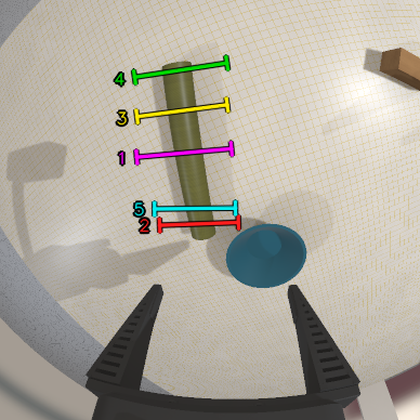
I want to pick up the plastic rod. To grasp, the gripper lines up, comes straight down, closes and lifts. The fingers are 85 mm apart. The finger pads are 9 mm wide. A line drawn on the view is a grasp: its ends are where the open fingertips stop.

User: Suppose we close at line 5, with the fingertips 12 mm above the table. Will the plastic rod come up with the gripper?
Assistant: Yes
